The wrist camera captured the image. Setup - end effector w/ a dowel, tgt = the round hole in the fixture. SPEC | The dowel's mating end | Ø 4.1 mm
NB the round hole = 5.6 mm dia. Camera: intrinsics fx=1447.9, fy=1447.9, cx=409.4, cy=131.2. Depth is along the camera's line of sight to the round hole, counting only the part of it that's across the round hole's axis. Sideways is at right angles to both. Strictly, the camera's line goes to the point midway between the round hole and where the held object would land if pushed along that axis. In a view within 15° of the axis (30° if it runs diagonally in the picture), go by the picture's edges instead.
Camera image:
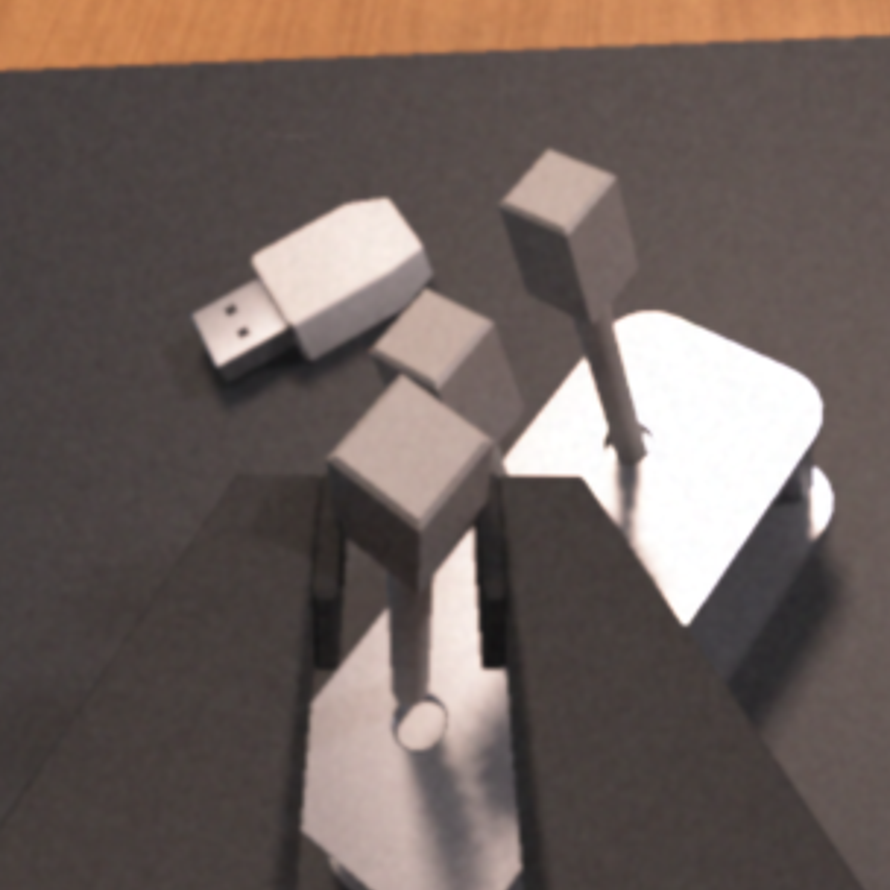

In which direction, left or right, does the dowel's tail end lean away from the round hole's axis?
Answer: Right
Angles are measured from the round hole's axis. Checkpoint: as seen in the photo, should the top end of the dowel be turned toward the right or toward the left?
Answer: left
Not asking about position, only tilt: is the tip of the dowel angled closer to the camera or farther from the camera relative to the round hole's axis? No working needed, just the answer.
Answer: Farther
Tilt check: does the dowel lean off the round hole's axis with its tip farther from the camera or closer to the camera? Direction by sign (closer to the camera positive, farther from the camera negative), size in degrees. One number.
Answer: -17
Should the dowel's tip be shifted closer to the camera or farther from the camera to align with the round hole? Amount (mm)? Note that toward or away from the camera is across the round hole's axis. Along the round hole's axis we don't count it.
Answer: Closer, 2.9 mm
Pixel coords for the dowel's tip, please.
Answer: x=410, y=686
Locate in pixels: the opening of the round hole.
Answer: x=419, y=721
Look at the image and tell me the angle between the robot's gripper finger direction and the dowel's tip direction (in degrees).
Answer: 57 degrees
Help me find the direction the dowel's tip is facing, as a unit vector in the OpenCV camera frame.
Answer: [0.00, 0.57, 0.82]
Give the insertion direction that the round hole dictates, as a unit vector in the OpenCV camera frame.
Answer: [0.26, 0.69, 0.68]
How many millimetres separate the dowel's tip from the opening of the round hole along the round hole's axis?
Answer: 1.7 mm
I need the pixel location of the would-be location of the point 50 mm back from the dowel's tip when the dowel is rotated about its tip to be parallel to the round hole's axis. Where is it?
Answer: x=254, y=424
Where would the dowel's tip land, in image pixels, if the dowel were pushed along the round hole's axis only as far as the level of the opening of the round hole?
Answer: x=414, y=693
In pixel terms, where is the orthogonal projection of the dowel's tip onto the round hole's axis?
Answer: x=415, y=714
